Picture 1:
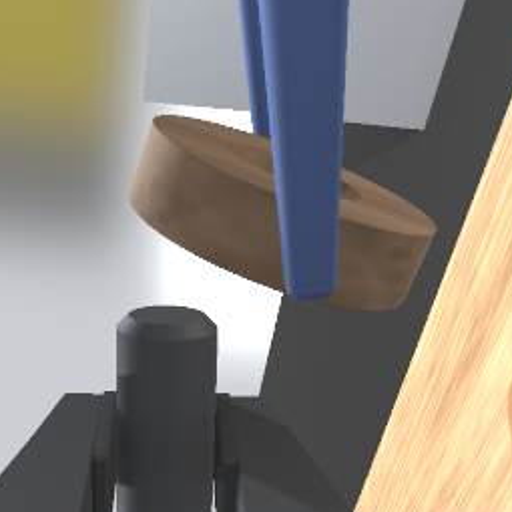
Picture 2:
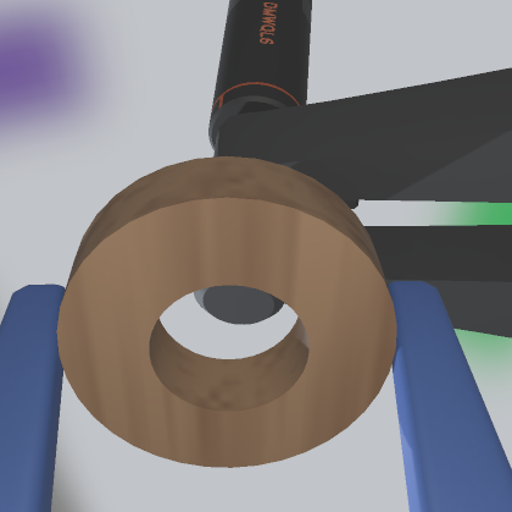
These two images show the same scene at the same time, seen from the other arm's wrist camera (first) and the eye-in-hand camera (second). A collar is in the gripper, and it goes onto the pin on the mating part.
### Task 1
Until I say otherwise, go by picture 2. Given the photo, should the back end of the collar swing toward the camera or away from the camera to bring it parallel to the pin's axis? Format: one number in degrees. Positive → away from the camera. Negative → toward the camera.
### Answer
+19

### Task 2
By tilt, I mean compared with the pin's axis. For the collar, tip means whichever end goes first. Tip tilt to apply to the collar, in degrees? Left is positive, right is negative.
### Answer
-4°

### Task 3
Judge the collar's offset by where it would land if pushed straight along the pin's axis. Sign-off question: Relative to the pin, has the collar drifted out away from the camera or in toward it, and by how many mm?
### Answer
In toward the camera, 12 mm

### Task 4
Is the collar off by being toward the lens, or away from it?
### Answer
Toward the lens, 12 mm.
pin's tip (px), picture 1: x=167, y=314
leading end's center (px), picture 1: x=266, y=244
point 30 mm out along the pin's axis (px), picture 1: x=171, y=70
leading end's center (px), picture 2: x=228, y=302
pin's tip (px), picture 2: x=238, y=303
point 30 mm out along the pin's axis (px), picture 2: x=216, y=503
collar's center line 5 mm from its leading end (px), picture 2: x=229, y=327
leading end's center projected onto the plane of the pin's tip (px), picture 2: x=235, y=244
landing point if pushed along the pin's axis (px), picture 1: x=262, y=316
